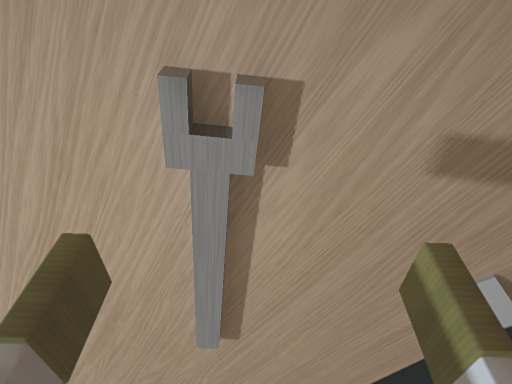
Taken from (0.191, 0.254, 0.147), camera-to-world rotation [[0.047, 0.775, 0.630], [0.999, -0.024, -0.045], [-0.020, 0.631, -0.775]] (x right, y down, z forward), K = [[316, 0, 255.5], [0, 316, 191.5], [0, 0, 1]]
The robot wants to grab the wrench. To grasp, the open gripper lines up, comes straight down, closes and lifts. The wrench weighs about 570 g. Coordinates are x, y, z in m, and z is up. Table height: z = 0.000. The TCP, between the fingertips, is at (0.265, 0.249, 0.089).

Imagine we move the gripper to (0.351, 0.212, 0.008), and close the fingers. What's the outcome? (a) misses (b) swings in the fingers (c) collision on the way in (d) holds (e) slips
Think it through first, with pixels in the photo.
Open fingertips: (141, 245) and (274, 249)
Their height above the table: 0.008 m
Way in: clear.
The fingers overlap it by 0.005 m from their tips.
Width at the pads: 0.022 m
Once gripped, the pads press on it about 5° from head-on.
Weight: about 570 g
Center of mass: (210, 245), 0.000 m horizontally from the middle of where it's gripped
The pads can hold that.
Answer: d

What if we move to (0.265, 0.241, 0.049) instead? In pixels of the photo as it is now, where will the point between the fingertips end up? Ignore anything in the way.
(237, 181)

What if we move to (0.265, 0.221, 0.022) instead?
(197, 146)

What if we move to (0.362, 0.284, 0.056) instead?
(328, 324)
